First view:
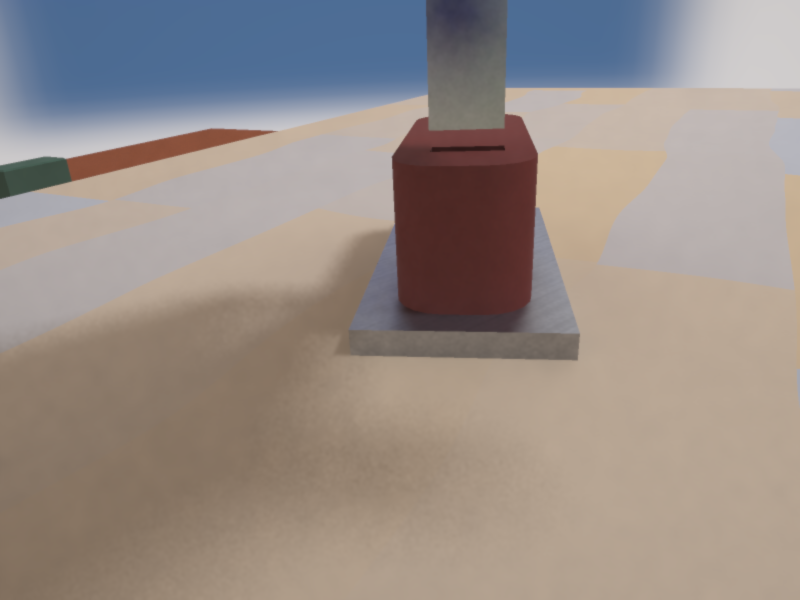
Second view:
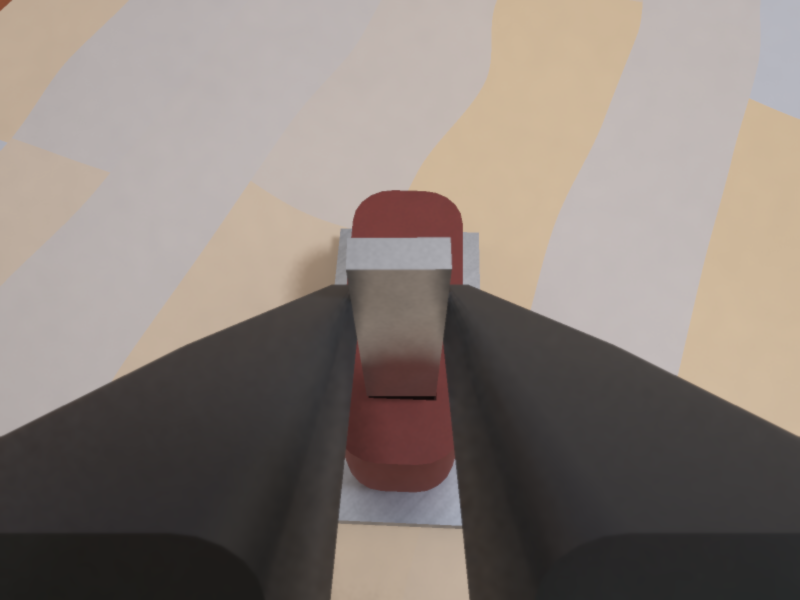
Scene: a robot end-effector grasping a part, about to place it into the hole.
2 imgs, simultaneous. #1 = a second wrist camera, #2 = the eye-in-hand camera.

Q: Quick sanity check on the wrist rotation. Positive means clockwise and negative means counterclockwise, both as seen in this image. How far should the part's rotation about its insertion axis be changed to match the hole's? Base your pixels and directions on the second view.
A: 2.4°

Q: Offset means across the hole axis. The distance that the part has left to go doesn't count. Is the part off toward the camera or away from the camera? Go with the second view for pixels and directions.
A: toward the camera

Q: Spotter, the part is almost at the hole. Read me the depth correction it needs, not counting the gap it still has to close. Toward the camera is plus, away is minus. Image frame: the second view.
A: -0.8 mm

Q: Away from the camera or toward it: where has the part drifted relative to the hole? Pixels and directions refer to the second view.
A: Toward it
